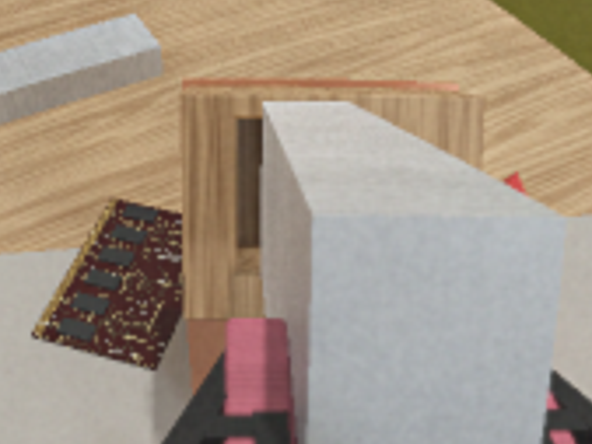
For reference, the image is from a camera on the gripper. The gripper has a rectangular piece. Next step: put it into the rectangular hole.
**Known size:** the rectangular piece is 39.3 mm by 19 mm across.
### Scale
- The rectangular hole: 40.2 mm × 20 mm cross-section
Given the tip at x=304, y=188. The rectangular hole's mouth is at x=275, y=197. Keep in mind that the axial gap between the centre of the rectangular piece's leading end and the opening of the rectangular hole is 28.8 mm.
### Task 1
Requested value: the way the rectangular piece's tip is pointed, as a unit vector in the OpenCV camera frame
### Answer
[0.00, -0.27, 0.96]
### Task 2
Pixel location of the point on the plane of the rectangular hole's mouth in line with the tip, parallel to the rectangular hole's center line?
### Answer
x=295, y=170
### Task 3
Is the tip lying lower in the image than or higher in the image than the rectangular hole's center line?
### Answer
higher
